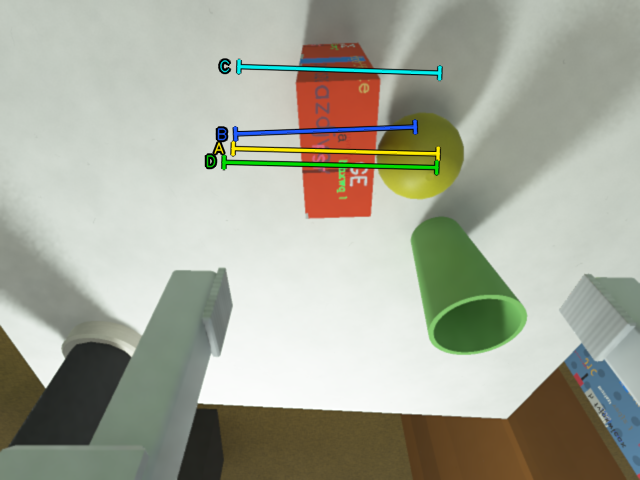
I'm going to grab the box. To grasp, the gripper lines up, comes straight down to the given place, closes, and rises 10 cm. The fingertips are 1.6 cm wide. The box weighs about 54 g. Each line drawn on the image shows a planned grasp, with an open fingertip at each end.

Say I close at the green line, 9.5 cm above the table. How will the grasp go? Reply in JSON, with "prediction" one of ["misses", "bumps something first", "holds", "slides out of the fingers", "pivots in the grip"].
{"prediction": "misses"}

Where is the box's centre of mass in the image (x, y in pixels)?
(334, 123)
